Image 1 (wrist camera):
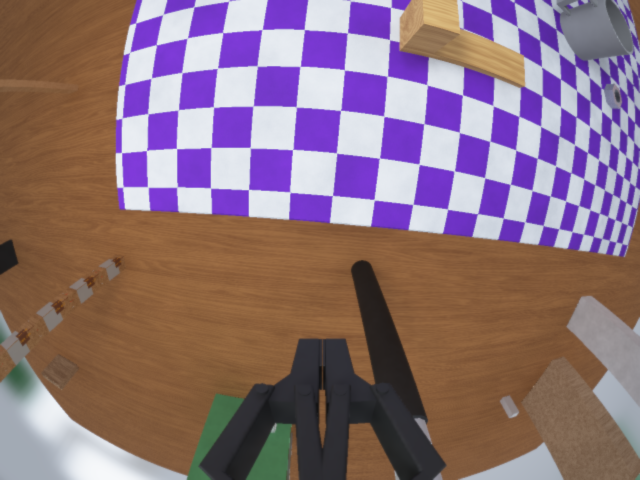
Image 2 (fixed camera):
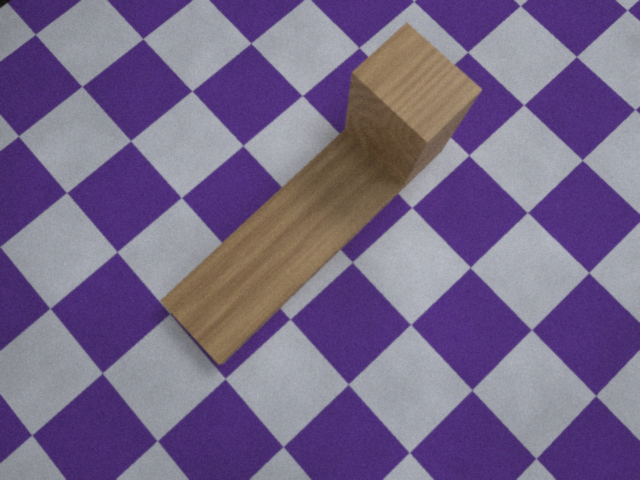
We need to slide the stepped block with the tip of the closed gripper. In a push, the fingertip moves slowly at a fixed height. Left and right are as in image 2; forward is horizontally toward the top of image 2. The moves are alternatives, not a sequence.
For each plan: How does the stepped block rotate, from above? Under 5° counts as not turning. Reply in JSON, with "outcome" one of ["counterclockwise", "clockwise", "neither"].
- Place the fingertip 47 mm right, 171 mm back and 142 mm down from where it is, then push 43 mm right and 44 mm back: {"outcome": "clockwise"}
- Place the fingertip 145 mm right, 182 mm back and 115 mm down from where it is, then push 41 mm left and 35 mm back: {"outcome": "neither"}
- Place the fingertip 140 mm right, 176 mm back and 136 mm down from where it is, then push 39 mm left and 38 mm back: {"outcome": "neither"}
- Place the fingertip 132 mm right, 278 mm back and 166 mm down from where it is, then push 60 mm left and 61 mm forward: {"outcome": "counterclockwise"}
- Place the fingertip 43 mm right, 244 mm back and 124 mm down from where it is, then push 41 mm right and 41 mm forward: {"outcome": "clockwise"}
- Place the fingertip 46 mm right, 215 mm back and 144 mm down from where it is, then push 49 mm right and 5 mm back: {"outcome": "clockwise"}
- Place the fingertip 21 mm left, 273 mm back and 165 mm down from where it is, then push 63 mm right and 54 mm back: {"outcome": "counterclockwise"}
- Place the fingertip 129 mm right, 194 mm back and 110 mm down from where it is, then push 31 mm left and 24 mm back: {"outcome": "neither"}
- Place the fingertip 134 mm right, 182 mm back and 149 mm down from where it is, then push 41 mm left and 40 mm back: {"outcome": "neither"}
